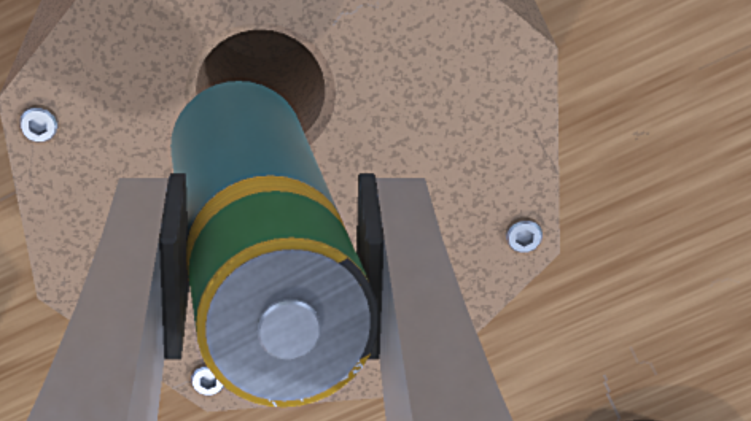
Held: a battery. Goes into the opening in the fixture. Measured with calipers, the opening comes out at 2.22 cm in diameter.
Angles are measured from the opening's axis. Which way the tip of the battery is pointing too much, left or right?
It points too much to the left.

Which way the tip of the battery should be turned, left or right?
It should be turned to the right.

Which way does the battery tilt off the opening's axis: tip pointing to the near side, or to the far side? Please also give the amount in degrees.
7° to the far side

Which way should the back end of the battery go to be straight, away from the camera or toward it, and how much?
Away from the camera, 7 degrees.

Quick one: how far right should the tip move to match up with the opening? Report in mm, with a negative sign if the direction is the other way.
3.5

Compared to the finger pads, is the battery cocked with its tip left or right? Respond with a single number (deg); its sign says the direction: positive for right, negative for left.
-6

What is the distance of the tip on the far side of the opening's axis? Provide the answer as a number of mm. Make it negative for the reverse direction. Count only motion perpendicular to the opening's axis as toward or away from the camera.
0.4

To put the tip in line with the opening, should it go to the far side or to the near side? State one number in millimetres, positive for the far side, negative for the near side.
-0.4
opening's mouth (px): (260,94)
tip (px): (236,144)
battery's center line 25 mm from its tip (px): (251,197)
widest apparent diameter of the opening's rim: 130 px
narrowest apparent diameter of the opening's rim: 120 px
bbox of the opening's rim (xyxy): [195, 33, 325, 153]
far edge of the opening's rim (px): (257,153)
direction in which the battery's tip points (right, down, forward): [-0.11, -0.35, 0.93]
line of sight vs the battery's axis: 18°
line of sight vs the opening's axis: 22°
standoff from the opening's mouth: 20.6 mm
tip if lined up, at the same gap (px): (259,143)
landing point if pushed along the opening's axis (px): (239,95)
